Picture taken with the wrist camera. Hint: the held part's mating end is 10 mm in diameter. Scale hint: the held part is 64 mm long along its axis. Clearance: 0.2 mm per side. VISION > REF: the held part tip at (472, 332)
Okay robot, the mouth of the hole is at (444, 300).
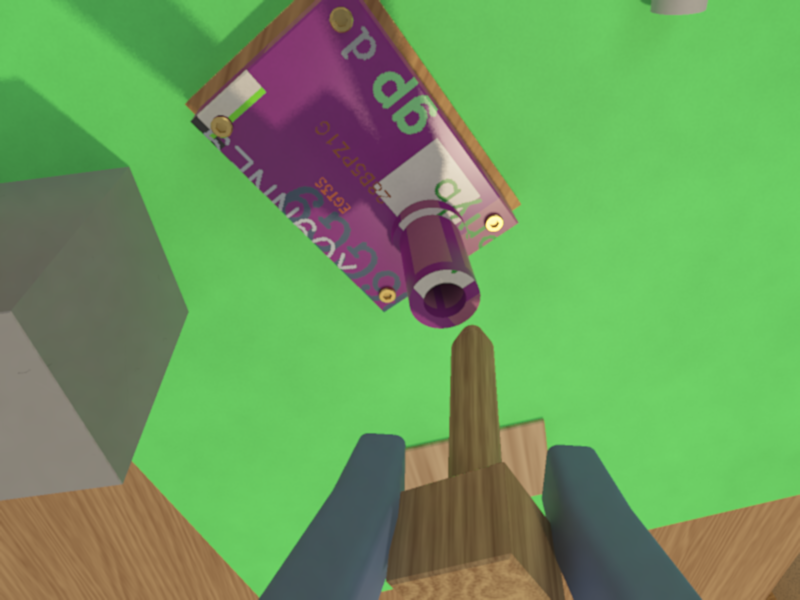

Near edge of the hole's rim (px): (440, 283)
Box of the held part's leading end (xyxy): [461, 324, 482, 340]
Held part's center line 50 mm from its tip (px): (476, 520)
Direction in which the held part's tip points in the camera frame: [0.09, -0.59, 0.80]
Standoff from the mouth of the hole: 3.1 mm
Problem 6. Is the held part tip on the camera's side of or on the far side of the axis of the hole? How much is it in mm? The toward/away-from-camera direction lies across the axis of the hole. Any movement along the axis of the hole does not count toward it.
Far side, 9.3 mm
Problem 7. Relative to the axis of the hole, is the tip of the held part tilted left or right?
Right
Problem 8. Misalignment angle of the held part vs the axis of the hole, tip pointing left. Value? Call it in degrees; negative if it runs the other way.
-10
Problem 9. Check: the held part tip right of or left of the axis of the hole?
Right
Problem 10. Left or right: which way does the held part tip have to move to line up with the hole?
Left
